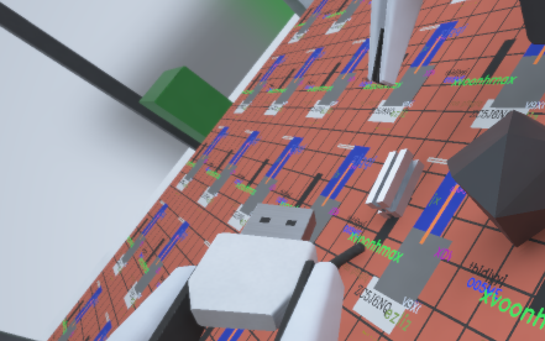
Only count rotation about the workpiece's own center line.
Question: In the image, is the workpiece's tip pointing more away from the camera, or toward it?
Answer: Away

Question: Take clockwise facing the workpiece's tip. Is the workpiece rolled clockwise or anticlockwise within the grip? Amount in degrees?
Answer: Anticlockwise, 11°
